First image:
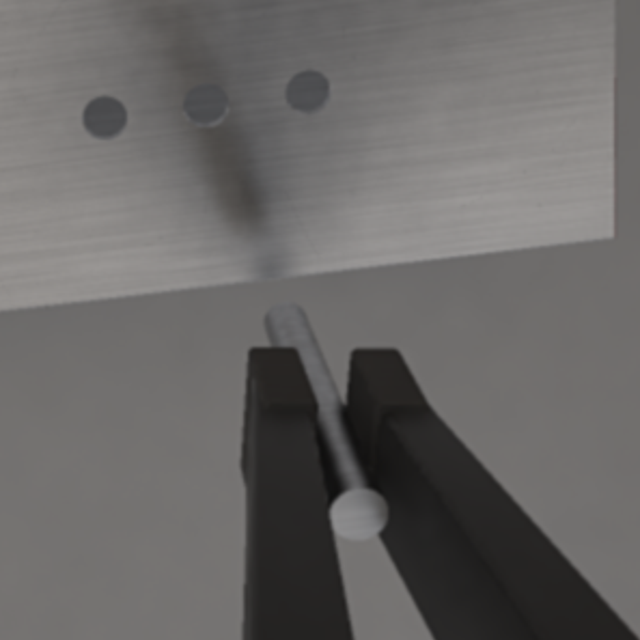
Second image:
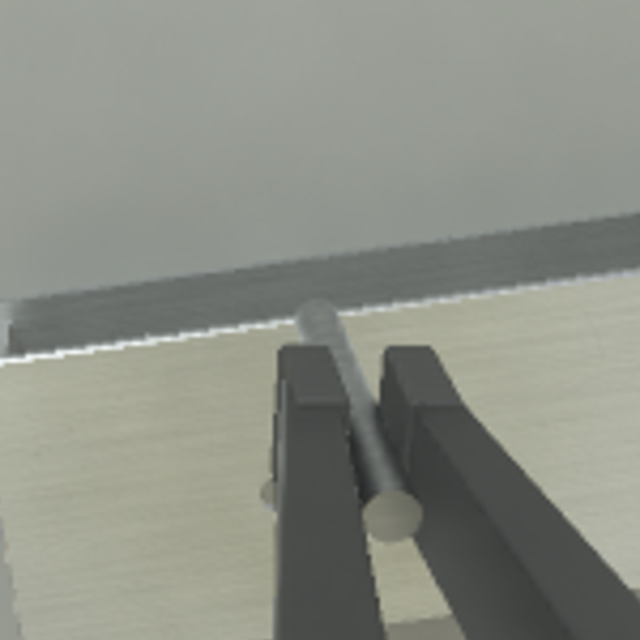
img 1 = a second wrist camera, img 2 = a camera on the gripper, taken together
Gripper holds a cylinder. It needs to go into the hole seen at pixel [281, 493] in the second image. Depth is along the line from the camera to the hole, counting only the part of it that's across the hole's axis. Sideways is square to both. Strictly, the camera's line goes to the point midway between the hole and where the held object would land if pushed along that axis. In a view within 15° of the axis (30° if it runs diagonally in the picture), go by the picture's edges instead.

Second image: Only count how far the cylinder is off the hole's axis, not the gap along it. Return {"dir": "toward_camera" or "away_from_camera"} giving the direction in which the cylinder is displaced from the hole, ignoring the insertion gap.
{"dir": "toward_camera"}
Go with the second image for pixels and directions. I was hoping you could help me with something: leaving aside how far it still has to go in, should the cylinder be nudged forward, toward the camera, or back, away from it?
back
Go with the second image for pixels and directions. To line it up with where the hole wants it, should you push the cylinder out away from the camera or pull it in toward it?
Push out
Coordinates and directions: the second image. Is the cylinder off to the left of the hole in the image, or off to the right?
It's off to the right.
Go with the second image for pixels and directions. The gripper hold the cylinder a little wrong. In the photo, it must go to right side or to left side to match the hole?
Left side
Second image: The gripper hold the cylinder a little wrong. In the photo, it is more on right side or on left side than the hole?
Right side
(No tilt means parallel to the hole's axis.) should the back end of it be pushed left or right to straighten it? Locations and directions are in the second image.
right
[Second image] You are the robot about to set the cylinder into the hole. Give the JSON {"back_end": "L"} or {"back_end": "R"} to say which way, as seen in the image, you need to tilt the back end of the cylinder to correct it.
{"back_end": "R"}
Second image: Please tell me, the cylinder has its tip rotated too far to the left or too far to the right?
Too far to the right.
